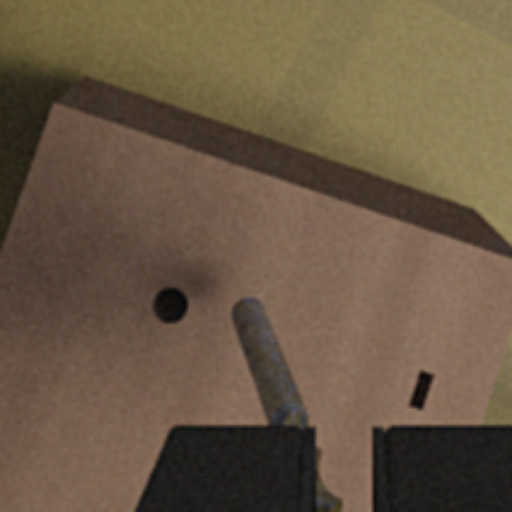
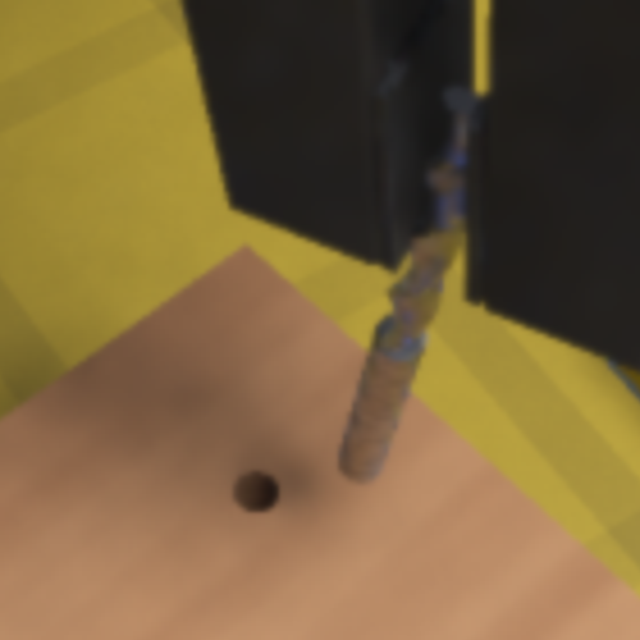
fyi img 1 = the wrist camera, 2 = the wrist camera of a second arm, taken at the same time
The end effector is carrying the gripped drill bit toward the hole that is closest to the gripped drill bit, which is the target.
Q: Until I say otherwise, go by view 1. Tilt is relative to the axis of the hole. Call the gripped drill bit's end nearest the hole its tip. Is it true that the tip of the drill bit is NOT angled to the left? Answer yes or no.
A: no
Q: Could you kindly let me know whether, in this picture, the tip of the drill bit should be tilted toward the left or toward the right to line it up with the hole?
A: The tip should be tilted toward the right.
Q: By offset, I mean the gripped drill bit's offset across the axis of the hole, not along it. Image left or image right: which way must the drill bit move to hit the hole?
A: Image left
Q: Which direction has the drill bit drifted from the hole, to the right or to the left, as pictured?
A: It has drifted to the right.
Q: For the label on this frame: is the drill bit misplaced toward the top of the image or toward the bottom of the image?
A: Top
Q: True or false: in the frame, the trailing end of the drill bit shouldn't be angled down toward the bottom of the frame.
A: True
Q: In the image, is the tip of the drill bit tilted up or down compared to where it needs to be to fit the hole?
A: up
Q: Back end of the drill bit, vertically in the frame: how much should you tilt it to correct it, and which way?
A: 10°, up
